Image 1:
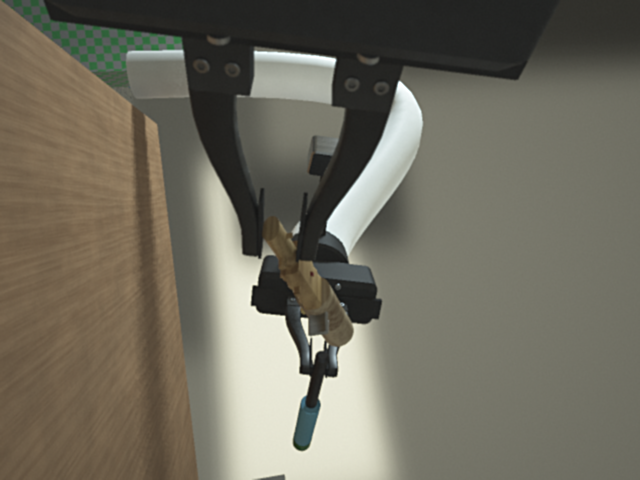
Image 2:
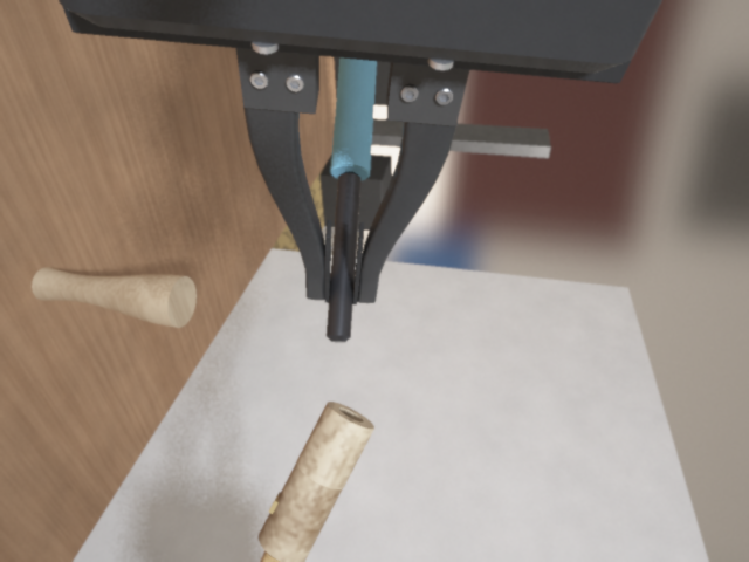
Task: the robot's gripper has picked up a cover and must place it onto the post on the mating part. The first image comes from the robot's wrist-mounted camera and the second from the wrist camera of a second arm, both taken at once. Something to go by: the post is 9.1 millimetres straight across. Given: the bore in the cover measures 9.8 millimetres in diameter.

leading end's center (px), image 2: x=351, y=414
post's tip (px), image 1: x=322, y=355
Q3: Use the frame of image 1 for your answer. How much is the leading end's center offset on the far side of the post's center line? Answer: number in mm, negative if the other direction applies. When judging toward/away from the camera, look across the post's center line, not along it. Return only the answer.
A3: 2.0
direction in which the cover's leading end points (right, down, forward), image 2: [0.47, -0.88, 0.03]
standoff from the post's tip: 25.4 mm
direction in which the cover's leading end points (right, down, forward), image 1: [0.29, 0.56, 0.78]
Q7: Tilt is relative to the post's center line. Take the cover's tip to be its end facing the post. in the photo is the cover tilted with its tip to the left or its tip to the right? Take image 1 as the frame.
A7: right
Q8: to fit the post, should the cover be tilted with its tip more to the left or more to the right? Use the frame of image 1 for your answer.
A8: left
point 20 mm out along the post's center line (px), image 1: x=326, y=337
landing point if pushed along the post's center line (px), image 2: x=355, y=342
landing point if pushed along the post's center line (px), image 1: x=332, y=355
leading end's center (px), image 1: x=338, y=331
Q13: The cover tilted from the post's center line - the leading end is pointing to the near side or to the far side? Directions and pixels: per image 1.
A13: far side
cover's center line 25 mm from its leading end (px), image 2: x=317, y=478
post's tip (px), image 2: x=338, y=341
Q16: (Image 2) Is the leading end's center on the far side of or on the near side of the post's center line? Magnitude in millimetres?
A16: 0.7 mm to the near side
